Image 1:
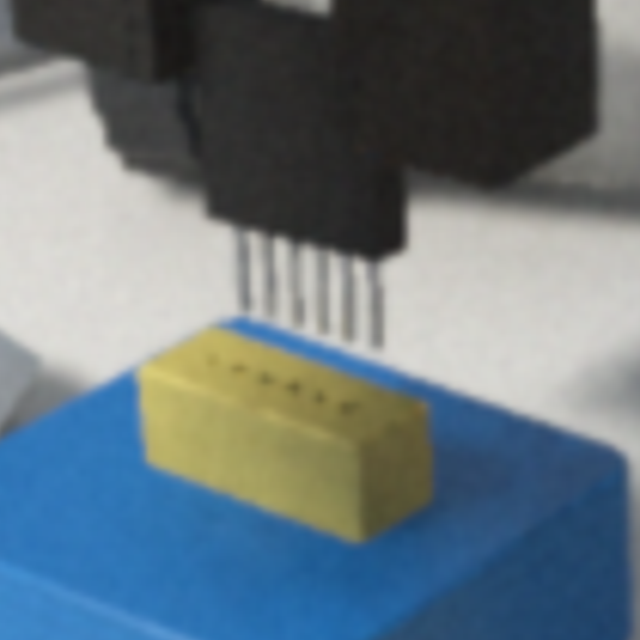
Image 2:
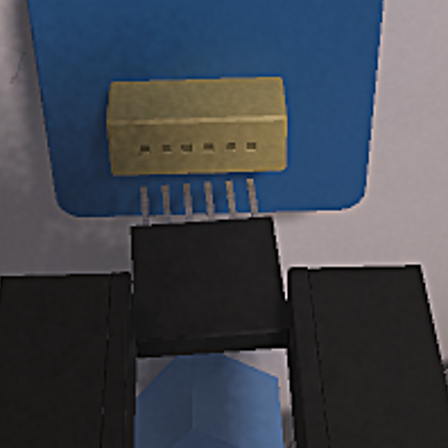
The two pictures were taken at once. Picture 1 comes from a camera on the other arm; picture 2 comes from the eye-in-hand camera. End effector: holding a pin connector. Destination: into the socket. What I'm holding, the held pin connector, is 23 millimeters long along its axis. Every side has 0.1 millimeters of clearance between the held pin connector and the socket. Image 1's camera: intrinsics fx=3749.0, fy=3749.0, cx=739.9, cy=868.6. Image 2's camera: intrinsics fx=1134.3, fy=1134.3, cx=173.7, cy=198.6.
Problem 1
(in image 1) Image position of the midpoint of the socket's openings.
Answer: (281, 382)
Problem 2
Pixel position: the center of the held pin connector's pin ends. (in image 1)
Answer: (310, 330)
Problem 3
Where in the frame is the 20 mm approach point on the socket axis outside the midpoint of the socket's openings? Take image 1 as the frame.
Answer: (262, 126)
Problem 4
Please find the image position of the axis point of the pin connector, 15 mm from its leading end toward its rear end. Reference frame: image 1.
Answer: (300, 129)
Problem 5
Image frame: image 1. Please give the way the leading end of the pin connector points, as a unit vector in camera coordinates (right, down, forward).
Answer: [-0.01, 0.88, 0.48]
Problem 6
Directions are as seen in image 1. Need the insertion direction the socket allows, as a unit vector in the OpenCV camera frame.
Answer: [0.00, 0.82, 0.58]
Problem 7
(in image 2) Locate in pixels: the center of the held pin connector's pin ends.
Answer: (196, 185)
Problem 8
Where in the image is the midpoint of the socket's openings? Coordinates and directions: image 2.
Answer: (197, 148)
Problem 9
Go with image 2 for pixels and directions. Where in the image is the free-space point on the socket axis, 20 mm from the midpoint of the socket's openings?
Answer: (200, 268)
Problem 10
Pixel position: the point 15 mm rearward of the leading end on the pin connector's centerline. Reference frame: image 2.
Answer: (207, 283)
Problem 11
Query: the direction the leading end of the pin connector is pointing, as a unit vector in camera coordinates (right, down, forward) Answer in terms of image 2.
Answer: [-0.06, -0.74, 0.68]
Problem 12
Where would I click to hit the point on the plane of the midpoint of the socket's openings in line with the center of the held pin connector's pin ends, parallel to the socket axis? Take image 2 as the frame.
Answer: (196, 168)
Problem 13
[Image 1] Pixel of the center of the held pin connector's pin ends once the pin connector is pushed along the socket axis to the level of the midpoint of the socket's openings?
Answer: (312, 366)
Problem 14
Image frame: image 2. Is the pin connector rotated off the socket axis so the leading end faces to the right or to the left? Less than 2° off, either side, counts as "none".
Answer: left
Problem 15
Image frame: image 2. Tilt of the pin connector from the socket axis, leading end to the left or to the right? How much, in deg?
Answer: left, 3°
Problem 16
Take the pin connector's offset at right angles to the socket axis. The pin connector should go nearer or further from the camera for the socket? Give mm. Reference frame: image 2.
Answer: Nearer, 3.2 mm.
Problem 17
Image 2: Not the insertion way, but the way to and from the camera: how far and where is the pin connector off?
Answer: 3.2 mm too far from the camera
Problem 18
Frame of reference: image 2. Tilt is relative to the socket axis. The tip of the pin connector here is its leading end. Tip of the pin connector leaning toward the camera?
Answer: Yes
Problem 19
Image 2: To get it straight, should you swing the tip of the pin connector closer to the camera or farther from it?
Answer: farther
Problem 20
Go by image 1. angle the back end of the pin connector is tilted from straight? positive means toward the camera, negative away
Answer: -6°
